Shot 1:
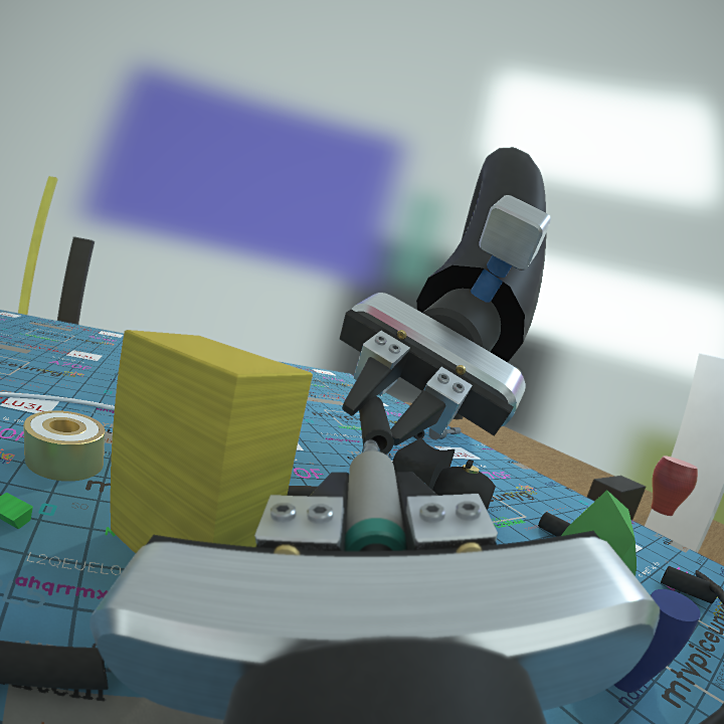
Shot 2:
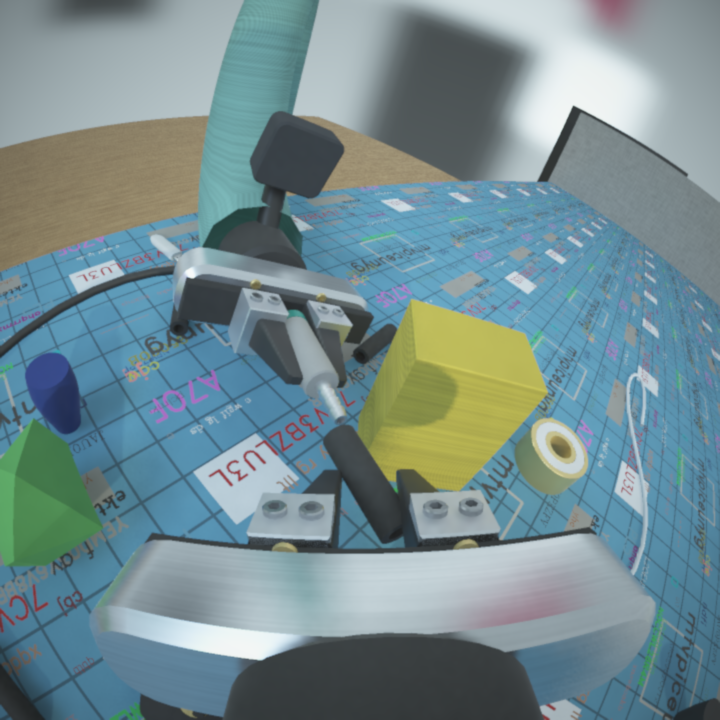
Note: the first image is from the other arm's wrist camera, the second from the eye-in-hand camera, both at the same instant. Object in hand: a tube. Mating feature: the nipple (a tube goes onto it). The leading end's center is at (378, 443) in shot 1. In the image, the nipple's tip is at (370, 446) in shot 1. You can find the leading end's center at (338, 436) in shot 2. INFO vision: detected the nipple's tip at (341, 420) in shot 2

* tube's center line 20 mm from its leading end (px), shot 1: (374, 422)
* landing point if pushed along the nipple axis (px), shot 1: (379, 450)
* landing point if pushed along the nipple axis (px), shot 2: (331, 423)

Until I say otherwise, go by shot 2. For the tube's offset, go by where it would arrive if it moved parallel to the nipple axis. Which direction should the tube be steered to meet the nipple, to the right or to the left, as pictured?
It should be steered to the right.

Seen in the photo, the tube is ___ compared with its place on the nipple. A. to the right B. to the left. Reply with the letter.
B
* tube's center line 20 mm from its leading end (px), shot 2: (367, 482)

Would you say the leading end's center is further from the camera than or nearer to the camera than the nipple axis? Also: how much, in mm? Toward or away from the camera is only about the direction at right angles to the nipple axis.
0.9 mm nearer

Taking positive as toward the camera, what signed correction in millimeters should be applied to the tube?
-0.9 mm

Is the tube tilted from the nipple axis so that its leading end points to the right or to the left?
left

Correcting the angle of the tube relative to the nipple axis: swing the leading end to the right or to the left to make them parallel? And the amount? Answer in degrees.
3° right
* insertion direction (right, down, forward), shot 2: [-0.42, -0.62, 0.67]
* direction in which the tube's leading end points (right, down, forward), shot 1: [0.05, 0.24, -0.97]

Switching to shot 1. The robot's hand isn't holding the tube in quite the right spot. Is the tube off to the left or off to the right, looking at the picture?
It's off to the right.

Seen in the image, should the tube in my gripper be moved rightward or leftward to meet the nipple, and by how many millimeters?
Leftward, 2.9 mm
